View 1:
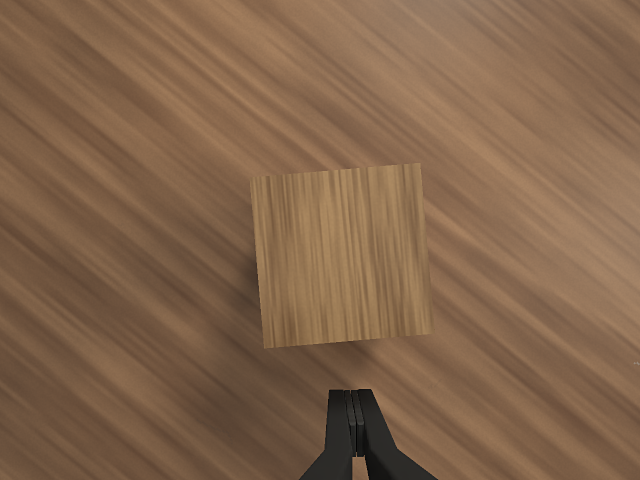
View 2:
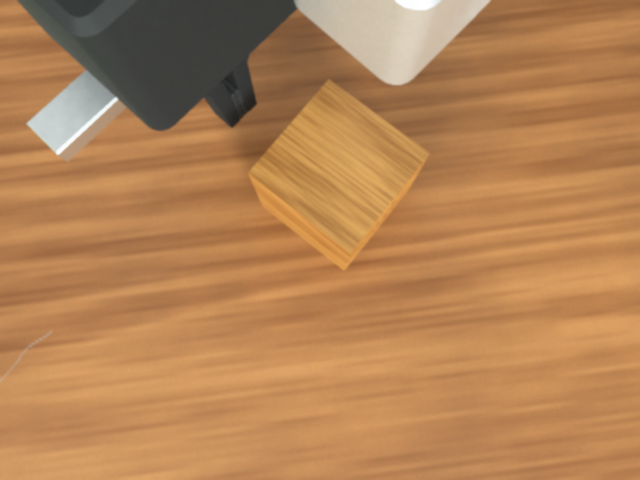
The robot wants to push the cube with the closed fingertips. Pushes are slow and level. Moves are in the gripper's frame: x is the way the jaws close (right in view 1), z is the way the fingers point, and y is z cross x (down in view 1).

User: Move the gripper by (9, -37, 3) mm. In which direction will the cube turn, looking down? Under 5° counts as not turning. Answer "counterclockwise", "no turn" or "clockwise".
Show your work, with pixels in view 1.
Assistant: The push goes from (350, 403) to (375, 292).
In view 1, it goes mostly up.
The center of mass is at (337, 252).
The push's line passes right of the center of mass.
Pushing up, right of the center of mass, turns it counterclockwise.
Answer: counterclockwise
